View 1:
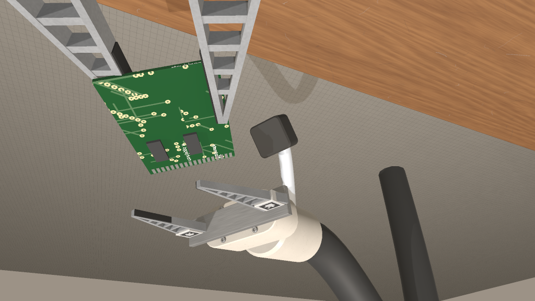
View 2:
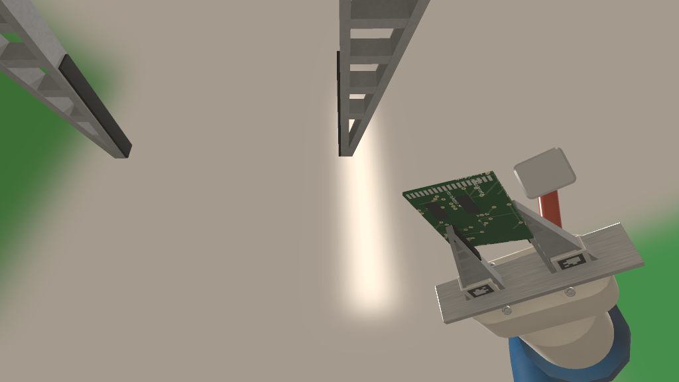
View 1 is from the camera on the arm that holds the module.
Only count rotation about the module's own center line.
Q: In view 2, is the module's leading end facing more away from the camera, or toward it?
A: Toward
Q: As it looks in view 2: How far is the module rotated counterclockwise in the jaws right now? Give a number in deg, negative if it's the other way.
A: -14.0
